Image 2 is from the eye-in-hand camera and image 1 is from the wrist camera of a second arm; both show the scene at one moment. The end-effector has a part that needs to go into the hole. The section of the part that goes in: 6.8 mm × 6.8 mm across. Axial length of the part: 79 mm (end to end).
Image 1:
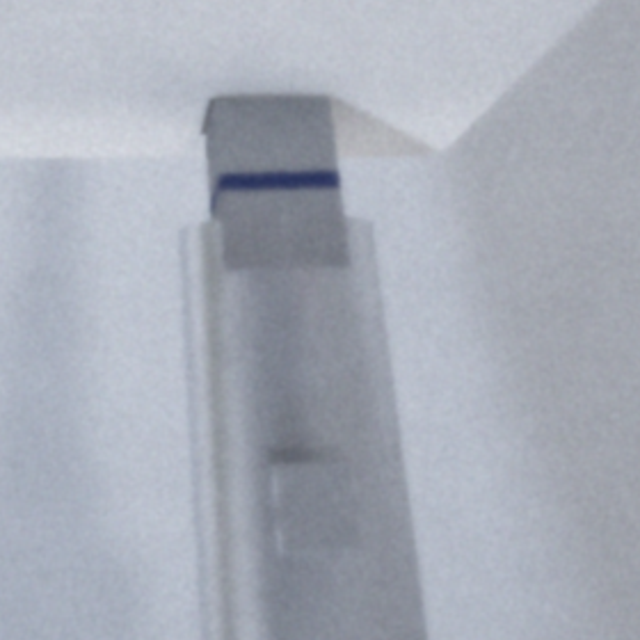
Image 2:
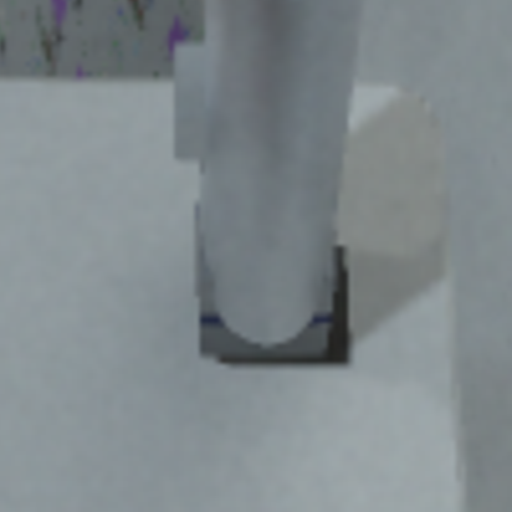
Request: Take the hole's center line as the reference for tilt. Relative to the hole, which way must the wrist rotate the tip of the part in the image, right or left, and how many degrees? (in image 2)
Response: Left, 2 degrees

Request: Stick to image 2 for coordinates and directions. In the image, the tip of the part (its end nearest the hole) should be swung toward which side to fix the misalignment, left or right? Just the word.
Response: left

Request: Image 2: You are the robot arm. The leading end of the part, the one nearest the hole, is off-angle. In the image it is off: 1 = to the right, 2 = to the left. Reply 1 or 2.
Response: 1

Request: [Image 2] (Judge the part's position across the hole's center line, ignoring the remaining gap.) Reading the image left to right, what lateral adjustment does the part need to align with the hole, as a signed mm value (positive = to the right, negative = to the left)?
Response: +1.2 mm
